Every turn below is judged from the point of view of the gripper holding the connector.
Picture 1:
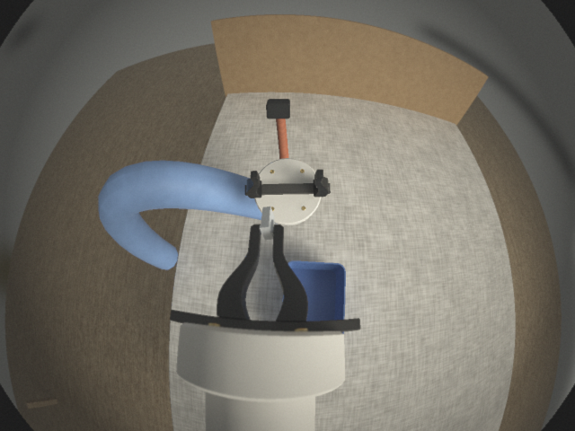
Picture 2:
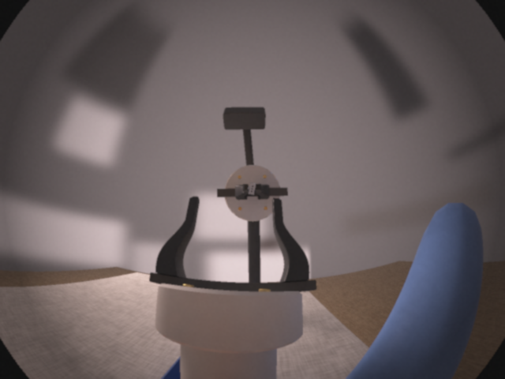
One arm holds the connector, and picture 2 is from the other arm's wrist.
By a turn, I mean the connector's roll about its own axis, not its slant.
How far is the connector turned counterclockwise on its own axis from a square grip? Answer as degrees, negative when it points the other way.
12.0
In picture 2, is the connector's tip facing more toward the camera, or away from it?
toward
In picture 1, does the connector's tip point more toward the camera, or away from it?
away
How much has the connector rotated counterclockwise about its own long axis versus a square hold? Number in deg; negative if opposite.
12.0
